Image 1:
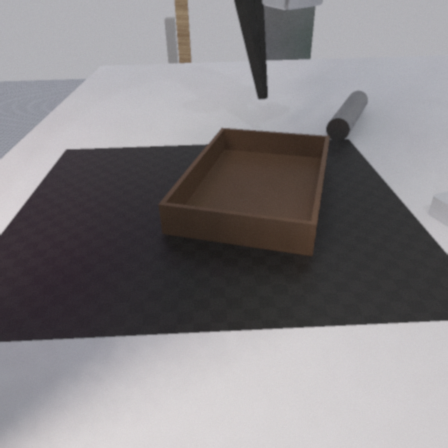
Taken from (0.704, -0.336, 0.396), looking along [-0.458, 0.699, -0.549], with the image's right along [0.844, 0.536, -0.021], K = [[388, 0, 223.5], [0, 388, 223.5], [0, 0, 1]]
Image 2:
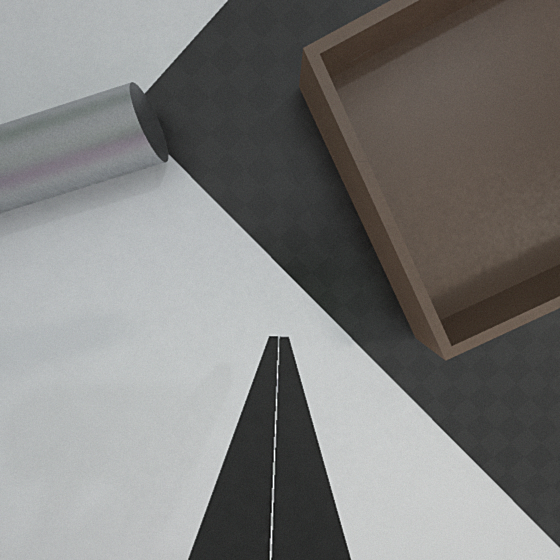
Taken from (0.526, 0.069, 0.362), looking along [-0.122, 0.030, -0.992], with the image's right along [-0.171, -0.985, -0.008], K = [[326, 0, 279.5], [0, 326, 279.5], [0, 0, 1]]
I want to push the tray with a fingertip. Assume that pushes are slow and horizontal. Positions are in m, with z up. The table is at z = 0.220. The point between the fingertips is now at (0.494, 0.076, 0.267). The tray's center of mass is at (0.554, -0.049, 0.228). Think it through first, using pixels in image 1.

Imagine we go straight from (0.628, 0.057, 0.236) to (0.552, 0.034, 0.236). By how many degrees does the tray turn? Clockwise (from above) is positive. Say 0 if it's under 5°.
Center of mass: (257, 183)
Path: (369, 152) to (291, 145)
Looking along the push, its line passes 0.080 m right of the center of mass.
Pushing on the right turns it counterclockwise.
Answer: -19
